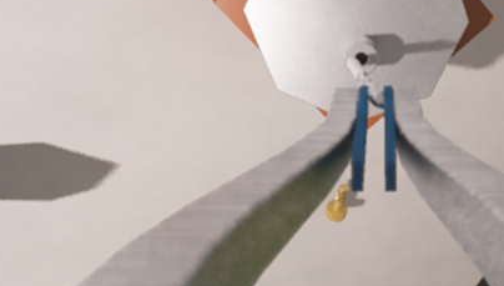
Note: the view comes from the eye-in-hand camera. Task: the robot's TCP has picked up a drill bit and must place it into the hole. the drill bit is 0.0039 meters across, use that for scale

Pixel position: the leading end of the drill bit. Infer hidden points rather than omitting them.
(352, 62)

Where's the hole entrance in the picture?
(361, 59)

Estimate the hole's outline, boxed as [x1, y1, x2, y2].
[354, 52, 367, 65]

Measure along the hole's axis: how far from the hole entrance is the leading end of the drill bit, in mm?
Can't tell exactly from nearly end-on: about 0 to 13 mm. A look from the side would help.

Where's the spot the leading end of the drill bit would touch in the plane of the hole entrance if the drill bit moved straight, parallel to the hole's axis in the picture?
(352, 61)

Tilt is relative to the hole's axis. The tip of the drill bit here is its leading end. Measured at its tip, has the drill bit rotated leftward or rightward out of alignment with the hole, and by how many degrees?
Leftward, 7°

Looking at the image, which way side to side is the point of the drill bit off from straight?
Left

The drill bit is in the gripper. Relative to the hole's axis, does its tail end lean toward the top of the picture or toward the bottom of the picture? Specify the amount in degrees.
2° up

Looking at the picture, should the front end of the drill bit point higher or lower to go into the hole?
higher
